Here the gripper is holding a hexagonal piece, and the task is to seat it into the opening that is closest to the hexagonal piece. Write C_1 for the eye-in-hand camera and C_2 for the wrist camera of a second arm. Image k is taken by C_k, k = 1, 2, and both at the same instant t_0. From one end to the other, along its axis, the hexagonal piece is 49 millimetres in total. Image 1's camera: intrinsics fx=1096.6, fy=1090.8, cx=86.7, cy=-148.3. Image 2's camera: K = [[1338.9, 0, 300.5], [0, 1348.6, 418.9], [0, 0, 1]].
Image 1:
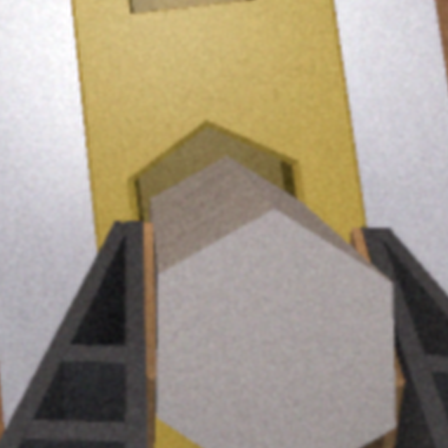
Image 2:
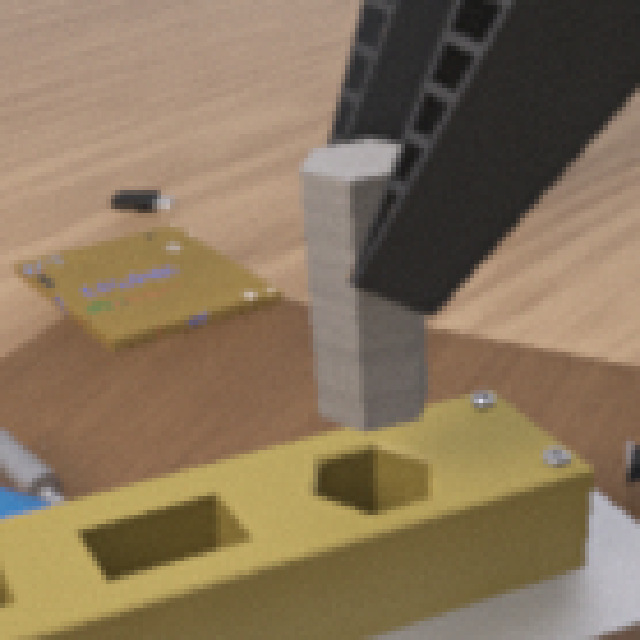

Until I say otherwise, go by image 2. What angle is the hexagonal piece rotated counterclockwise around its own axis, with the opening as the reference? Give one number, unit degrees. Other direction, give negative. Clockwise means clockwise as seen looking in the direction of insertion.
-8
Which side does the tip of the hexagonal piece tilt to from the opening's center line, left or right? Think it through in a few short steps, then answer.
Tip at (374, 404)
30 mm back along its center line: (366, 260)
If it were straight, that would be at (374, 260)
The difference has a component of 8.2 px left
At about 5.43 px/mm, that's 8.2 / 5.43 = 1.5 mm
Its rear end leans asin(1.5 / 30) = 3° that way, so its tip points right
Final answer: right
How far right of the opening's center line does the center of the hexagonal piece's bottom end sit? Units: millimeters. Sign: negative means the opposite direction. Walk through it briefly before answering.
Tip at (374, 404), opening at (374, 475)
Gap along the axis ≈ 16.3 mm
Pushed straight in, it lands at (374, 475)
Its miss has a component of 0.0 px right
Scale that way ≈ 4.98 px/mm
Offset = 0.0 / 4.98 = 0.0 mm
Final answer: 0.0
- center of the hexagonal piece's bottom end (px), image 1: (226, 247)
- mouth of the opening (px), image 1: (219, 221)
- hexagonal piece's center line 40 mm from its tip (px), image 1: (262, 323)
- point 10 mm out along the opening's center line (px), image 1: (223, 236)
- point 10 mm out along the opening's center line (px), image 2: (374, 432)
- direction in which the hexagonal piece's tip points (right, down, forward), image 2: [0.08, 0.87, 0.48]
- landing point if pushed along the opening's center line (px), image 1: (219, 222)
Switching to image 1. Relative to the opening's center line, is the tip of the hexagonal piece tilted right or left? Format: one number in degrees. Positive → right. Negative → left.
-1
